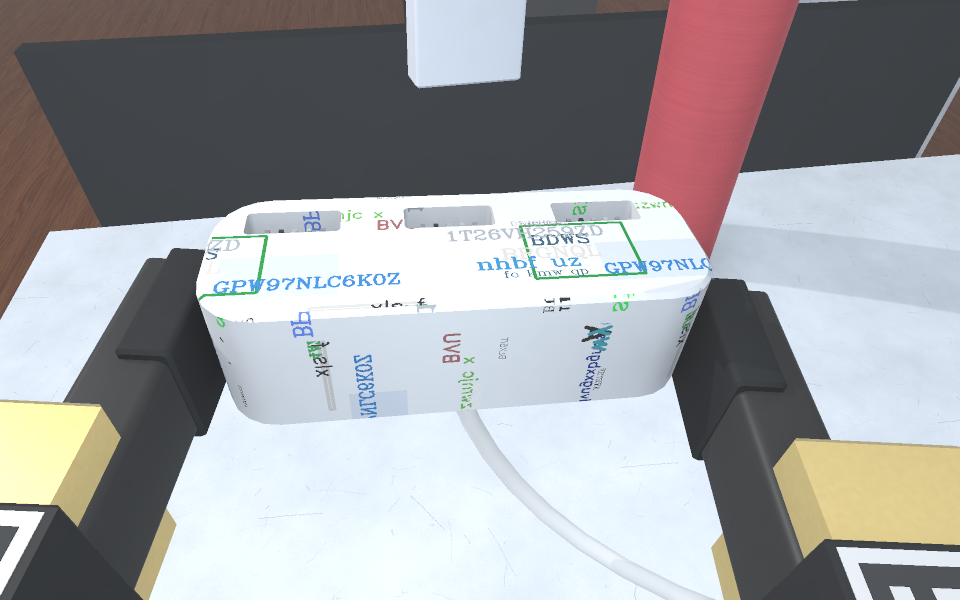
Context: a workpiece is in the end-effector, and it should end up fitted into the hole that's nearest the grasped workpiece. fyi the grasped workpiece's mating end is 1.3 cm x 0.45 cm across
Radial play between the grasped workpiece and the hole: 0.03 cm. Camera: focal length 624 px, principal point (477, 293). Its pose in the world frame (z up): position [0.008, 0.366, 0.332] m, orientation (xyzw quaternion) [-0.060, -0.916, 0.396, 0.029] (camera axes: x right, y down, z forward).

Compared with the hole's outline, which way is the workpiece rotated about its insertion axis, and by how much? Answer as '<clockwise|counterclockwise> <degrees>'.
counterclockwise 11
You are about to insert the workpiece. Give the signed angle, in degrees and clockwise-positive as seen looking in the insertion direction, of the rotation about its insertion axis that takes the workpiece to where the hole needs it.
+11°
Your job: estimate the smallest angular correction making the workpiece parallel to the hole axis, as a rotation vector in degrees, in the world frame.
[-5, 0, 0]
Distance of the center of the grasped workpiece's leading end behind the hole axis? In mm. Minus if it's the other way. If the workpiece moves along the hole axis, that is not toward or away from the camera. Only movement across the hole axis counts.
-4
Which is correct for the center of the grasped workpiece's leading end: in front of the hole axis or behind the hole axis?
In front
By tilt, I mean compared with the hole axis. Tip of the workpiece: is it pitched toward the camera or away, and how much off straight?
Toward, 5°
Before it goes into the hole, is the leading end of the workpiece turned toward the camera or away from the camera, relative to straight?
toward
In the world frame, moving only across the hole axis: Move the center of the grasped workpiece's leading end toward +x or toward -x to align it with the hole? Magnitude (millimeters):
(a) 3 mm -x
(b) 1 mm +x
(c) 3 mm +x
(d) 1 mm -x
b
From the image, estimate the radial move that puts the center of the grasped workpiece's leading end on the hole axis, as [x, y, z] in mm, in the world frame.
[0.9, -4.3, 0.1]
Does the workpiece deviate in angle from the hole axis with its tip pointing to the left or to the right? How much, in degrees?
Right, 1°
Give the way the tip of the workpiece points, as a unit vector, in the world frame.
[0.04, 0.08, -1.00]
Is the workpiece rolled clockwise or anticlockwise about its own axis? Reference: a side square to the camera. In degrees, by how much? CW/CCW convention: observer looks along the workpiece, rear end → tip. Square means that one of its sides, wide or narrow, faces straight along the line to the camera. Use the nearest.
Anticlockwise, 18°
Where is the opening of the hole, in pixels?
(449, 216)
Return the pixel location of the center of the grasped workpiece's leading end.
(464, 78)
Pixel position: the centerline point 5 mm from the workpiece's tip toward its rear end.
(465, 35)
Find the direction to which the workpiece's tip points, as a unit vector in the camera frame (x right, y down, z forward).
[-0.04, 0.78, 0.62]
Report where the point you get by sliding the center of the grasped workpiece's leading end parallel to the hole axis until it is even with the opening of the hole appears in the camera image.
(458, 233)
